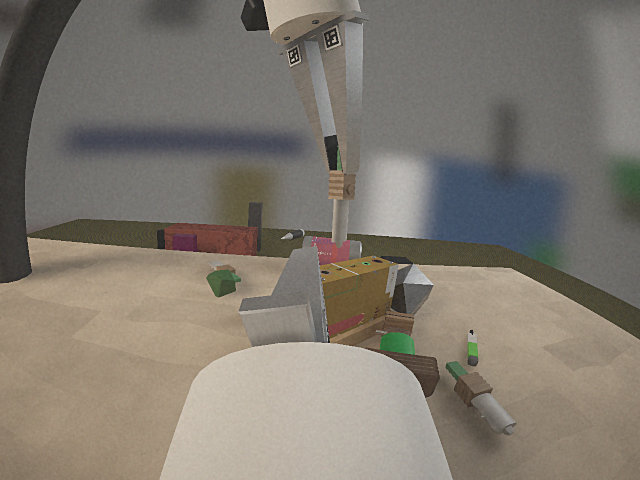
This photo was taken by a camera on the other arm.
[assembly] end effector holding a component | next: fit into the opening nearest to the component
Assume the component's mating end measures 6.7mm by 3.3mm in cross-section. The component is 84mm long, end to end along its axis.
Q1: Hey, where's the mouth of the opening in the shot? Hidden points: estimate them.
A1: (340, 269)

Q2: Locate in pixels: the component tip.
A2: (338, 247)

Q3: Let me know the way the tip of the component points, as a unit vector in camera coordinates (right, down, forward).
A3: [-0.04, 0.98, 0.19]

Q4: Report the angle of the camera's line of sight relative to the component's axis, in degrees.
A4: 79°

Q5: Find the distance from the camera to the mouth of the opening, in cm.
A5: 23.4 cm

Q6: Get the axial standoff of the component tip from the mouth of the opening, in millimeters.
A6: 18.7 mm

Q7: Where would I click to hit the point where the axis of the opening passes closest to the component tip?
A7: (342, 247)

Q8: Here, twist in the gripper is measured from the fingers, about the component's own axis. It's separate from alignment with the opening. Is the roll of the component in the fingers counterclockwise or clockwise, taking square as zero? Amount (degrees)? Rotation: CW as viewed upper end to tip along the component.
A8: Can't tell exactly from this view: probably between 26° clockwise and 30° counterclockwise. A closer look or another angle would help.

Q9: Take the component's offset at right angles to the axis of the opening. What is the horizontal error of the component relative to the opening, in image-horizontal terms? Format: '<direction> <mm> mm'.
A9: left 3.1 mm

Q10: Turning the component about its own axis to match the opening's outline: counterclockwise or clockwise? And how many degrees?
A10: Hard to tell from this view: probably between 43° clockwise and 14° counterclockwise. A closer look or another angle would help.

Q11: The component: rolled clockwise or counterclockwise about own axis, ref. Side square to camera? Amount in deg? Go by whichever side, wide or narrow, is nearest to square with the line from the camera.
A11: Unclear from this view: somewhere between 66° clockwise and 9° clockwise. I'd look again from closer, or from another side.

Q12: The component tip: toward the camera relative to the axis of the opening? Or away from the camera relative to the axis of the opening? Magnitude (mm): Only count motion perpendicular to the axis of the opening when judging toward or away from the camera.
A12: Can't tell exactly from this view: probably between 6.0 mm toward and 6.0 mm away. I'd look again from closer, or from another side.

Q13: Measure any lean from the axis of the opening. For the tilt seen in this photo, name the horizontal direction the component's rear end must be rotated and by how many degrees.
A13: Right, 2°

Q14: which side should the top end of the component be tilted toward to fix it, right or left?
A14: right
